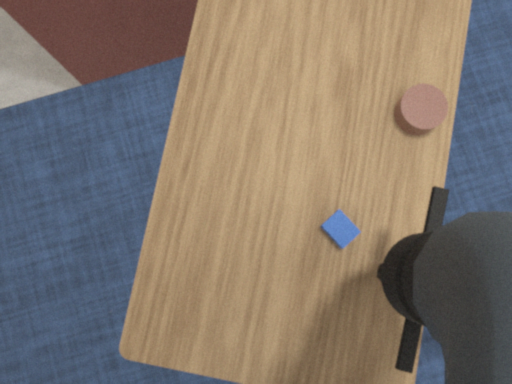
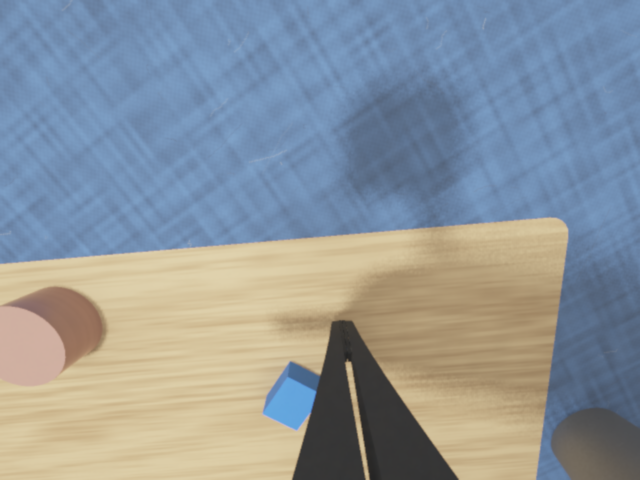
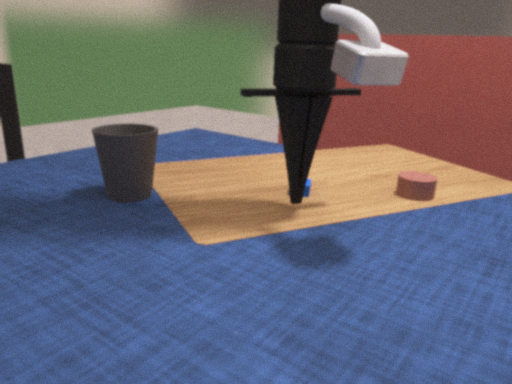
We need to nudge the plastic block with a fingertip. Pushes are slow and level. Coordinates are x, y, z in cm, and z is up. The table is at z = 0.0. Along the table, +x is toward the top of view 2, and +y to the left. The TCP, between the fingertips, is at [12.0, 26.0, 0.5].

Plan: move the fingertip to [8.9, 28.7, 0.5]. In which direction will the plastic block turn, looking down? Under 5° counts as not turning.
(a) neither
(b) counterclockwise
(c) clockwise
b

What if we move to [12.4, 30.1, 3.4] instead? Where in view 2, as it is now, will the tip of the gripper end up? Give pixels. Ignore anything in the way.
[249, 353]
